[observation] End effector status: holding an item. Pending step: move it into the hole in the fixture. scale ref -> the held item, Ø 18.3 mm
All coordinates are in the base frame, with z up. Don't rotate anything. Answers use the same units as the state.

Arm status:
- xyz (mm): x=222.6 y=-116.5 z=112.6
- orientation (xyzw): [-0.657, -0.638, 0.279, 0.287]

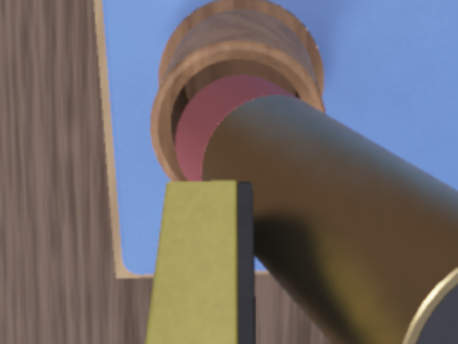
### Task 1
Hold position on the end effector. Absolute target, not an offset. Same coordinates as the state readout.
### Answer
x=222.6 y=-116.5 z=112.6
